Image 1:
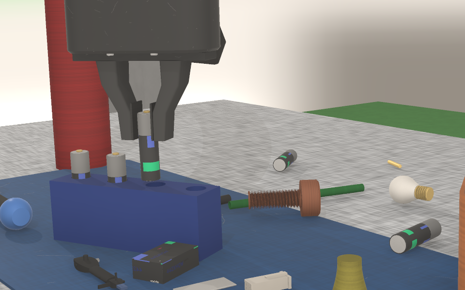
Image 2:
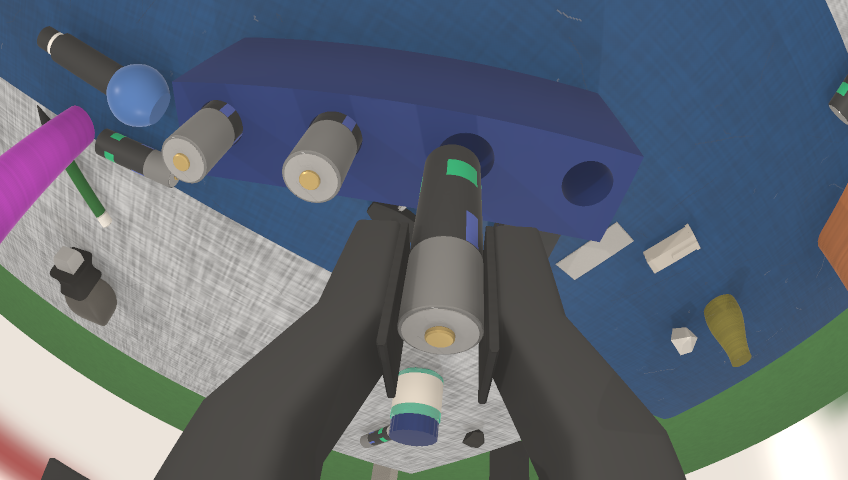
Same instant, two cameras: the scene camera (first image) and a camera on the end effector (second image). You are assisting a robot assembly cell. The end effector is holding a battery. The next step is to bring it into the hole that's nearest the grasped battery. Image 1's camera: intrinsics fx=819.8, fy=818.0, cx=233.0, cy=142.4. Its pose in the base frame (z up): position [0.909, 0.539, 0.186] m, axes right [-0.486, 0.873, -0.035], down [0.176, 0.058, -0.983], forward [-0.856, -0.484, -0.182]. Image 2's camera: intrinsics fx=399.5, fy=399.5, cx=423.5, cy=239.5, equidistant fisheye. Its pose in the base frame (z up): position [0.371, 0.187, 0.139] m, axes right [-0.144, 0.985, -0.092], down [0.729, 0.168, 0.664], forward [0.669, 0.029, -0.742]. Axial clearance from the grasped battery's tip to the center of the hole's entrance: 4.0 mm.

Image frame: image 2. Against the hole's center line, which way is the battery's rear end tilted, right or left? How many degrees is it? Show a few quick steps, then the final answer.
Tip at (452, 168)
50 mm back along its center line: (440, 333)
If it were straight, that would be at (440, 331)
The difference has a component of 0.5 px left
At about 6.14 px/mm, that's 0.5 / 6.14 = 0.1 mm
Its rear end leans asin(0.1 / 50) = 0° that way
So: 0 degrees
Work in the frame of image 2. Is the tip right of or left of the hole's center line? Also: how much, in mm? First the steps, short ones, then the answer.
Tip at (452, 168), hole at (465, 158)
Gap along the axis ≈ 4.0 mm
Pushed straight in, it lands at (453, 160)
Its miss has a component of 12.4 px left
Scale that way ≈ 3.8 px/mm
Offset = 12.4 / 3.8 = 3.3 mm
So: Left, 3.3 mm
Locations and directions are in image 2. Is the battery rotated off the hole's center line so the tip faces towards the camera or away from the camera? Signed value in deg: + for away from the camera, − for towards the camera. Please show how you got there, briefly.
If it were straight, the battery would be seen about 31° from end-on
It's seen about 32° from end-on
Its rear end leans 32 - 31 = 1° away from the camera, so its tip points towards the camera
So: -1
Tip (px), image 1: (150, 179)
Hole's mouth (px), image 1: (155, 184)
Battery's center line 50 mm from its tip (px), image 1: (146, 112)
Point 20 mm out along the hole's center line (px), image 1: (154, 158)
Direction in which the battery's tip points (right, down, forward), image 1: [0.04, 0.98, 0.19]
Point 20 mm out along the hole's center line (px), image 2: (464, 203)
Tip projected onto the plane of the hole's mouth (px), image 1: (151, 184)
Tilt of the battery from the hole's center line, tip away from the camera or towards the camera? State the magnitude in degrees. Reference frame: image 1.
Away, 1 degree
